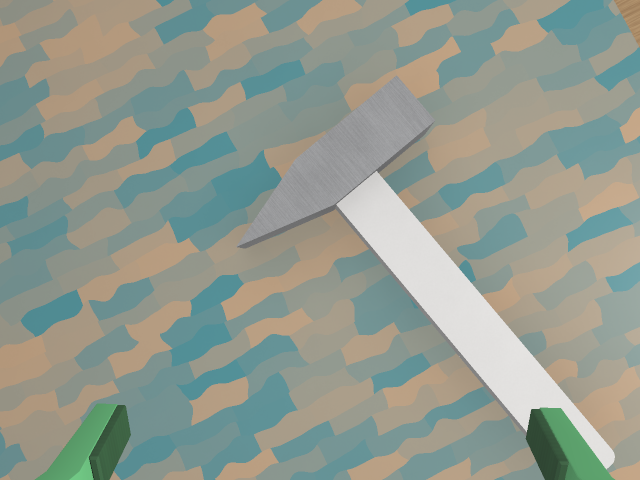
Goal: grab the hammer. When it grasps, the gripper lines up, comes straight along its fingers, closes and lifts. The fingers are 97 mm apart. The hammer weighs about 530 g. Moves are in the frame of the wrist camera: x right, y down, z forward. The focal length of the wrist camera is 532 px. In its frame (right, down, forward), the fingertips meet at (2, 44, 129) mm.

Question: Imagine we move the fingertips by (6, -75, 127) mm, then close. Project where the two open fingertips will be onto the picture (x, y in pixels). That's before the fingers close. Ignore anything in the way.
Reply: (236, 176) and (437, 177)

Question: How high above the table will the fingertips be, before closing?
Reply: 11 mm

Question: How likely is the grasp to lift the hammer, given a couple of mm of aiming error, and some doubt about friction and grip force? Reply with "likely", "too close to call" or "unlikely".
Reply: too close to call

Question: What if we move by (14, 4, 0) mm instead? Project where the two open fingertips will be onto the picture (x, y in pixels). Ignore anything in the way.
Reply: (187, 435) and (586, 439)

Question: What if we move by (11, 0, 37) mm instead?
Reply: (207, 379) and (517, 382)

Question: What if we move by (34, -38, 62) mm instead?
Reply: (285, 257) and (556, 258)

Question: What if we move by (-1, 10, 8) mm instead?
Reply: (134, 447) and (510, 451)

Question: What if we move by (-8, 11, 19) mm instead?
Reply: (126, 437) and (473, 441)

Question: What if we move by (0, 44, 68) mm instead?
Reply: (194, 475) and (456, 478)
